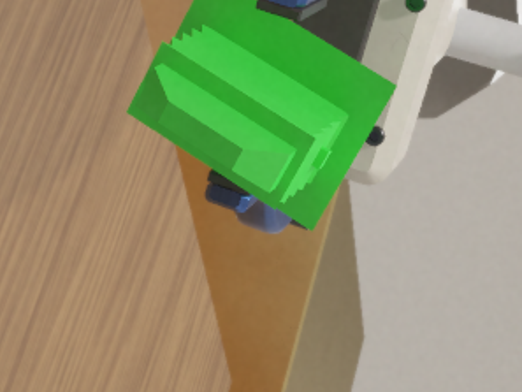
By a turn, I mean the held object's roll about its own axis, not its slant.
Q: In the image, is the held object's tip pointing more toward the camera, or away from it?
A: toward
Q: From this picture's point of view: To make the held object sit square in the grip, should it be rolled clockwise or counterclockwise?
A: counterclockwise
